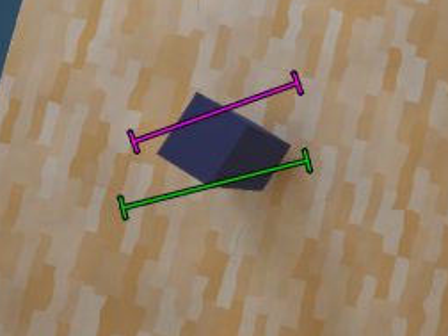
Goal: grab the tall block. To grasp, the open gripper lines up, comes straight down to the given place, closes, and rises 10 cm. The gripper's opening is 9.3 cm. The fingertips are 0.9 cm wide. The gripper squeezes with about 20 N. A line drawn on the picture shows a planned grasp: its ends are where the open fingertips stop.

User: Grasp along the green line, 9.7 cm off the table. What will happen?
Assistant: A finger catches its edge, and pushes it aside.
